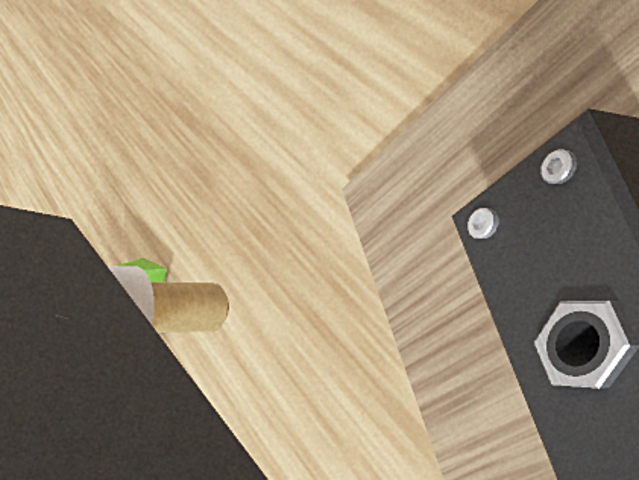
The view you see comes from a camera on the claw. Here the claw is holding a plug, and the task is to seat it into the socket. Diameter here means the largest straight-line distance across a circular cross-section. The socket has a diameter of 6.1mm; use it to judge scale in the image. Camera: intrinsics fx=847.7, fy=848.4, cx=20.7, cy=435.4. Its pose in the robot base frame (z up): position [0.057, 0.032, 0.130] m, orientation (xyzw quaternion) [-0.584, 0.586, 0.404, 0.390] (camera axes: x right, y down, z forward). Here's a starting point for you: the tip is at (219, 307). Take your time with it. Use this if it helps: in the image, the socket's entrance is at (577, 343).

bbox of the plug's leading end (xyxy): [209, 290, 229, 324]
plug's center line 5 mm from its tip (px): (181, 307)
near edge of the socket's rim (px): (599, 344)
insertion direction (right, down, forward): [0.93, -0.02, 0.37]
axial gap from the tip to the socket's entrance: 54 mm
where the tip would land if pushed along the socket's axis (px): (551, 322)
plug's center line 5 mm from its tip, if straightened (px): (181, 305)
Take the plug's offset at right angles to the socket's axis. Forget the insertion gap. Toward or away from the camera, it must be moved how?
Toward the camera
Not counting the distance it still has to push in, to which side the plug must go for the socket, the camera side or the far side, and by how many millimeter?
To the camera side, 4 mm.
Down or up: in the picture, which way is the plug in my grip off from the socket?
up
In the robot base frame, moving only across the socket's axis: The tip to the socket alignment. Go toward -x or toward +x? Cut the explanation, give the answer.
-x
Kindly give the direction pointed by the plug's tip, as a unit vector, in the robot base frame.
[0.03, 0.00, -1.00]
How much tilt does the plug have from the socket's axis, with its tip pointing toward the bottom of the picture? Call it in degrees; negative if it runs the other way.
-2
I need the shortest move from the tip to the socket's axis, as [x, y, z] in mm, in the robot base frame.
[-3.2, -3.5, 0.0]
